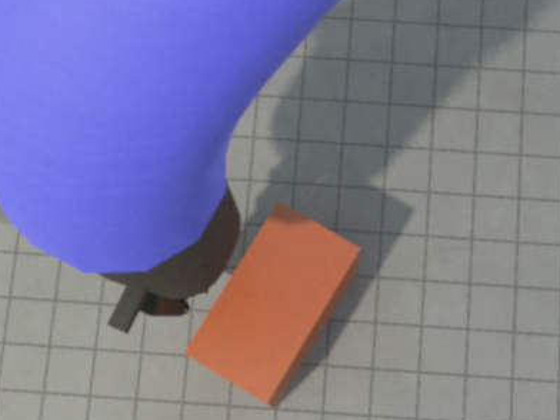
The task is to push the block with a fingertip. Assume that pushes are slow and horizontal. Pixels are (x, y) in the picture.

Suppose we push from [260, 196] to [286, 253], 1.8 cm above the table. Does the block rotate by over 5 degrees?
Yes.
